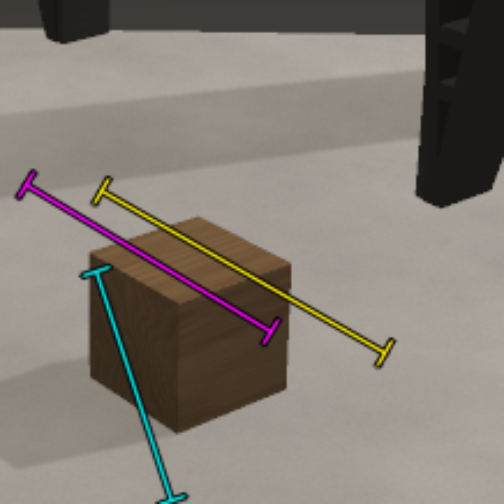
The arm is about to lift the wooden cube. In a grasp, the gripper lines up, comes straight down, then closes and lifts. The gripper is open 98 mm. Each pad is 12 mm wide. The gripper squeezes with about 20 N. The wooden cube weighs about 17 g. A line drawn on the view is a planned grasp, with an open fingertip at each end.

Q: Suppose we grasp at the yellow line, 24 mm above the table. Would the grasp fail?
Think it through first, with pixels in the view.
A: Open fingertips: (101, 191) and (384, 352)
Way in: clear.
The fingers overlap it by 6 mm from their tips.
Width at the pads: 30 mm
Once gripped, the pads press on it head-on.
Weight: about 17 g
Center of mass: (188, 321), 13 mm horizontally from the middle of where it's gripped
The pads can hold that.
Answer: No.
